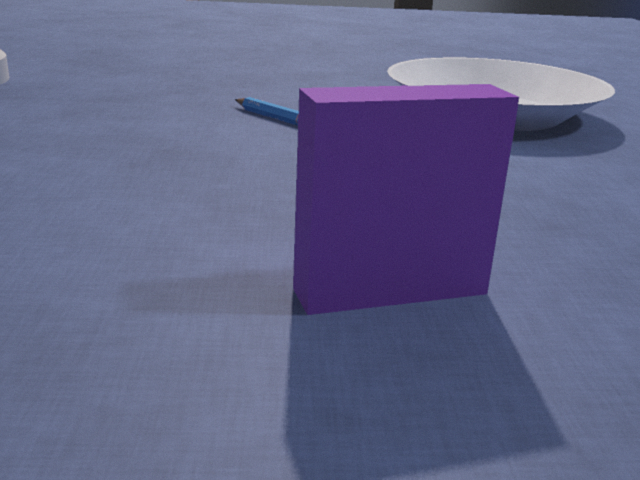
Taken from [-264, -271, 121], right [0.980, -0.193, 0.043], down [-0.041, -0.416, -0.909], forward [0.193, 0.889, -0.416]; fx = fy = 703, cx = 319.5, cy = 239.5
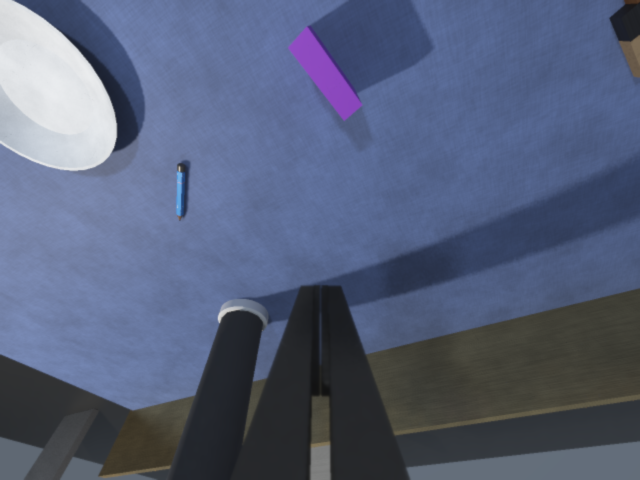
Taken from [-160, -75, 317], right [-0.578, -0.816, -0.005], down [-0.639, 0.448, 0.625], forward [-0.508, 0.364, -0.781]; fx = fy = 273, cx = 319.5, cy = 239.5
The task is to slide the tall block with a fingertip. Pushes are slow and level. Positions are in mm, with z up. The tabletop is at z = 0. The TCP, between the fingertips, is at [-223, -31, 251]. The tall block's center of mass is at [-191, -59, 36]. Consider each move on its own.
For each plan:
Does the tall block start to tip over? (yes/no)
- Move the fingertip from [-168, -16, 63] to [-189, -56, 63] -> yes
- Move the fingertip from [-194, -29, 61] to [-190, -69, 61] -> yes
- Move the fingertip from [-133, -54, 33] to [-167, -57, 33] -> no
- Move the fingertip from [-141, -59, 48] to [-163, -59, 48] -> no
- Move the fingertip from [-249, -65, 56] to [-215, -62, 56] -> no
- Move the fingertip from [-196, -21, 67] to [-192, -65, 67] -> yes
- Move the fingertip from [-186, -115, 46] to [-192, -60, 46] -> yes
